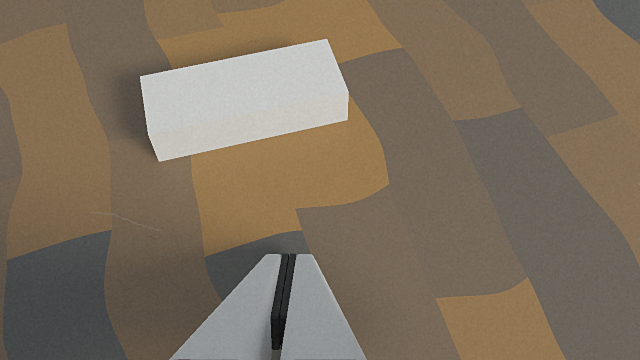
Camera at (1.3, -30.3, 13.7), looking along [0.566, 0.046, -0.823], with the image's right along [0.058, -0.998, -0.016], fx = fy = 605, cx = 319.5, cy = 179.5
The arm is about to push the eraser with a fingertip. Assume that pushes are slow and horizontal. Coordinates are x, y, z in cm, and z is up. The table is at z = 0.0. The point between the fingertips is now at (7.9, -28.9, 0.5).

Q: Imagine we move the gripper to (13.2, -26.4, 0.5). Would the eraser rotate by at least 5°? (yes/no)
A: yes

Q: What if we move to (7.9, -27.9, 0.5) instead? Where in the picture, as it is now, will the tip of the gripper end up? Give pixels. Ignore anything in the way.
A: (247, 265)

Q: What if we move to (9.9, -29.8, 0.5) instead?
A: (329, 199)

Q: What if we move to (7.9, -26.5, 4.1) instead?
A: (154, 178)
